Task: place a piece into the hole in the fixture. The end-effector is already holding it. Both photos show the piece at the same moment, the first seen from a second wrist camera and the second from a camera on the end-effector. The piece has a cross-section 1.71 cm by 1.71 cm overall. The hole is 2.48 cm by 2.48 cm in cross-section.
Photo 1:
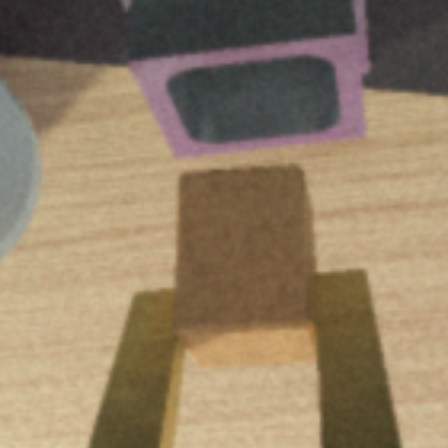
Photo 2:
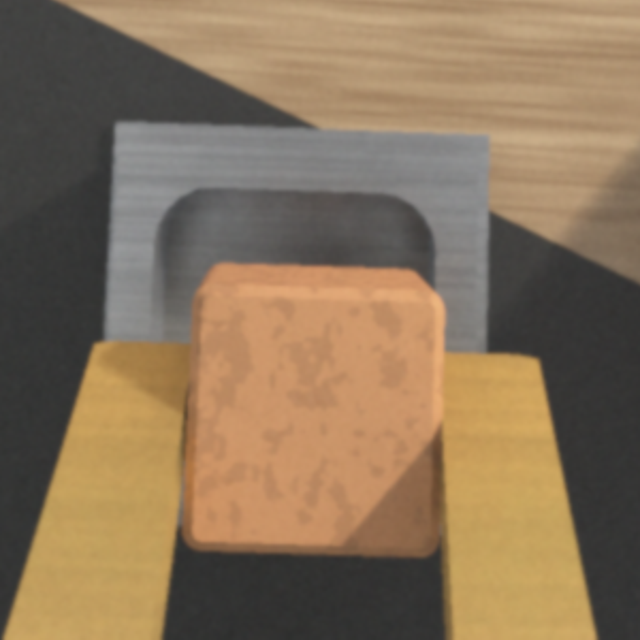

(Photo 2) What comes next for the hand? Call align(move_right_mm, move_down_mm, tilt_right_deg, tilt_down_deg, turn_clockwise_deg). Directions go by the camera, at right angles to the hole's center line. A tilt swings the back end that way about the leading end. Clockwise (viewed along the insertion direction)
align(-1.9, -1.8, -2, -1, 0)

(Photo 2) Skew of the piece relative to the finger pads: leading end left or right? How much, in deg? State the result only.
Left, 2 degrees

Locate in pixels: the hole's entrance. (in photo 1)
[257, 102]

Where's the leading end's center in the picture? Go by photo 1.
[247, 191]

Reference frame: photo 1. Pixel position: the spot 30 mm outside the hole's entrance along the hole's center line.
[270, 301]

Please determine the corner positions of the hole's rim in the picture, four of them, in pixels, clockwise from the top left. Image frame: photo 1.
[158, 72], [333, 50], [343, 129], [192, 147]

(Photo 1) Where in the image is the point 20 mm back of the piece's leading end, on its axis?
[250, 336]

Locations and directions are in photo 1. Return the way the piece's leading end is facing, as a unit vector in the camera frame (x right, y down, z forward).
[-0.02, -0.82, 0.57]

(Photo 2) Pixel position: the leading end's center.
[310, 377]

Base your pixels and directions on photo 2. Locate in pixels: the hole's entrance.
[291, 335]

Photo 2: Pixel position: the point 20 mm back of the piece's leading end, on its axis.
[314, 416]

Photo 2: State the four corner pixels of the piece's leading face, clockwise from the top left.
[214, 271], [412, 278], [407, 485], [206, 479]

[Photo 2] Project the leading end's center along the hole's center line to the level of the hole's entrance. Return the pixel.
[313, 357]

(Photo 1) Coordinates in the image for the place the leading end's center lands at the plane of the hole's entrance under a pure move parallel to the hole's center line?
[242, 98]

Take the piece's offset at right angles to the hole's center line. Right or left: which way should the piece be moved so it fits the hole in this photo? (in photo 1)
right

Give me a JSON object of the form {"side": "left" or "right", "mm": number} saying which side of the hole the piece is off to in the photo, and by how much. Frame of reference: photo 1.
{"side": "left", "mm": 2.2}

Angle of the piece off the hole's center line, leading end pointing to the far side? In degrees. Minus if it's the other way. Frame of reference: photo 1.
0
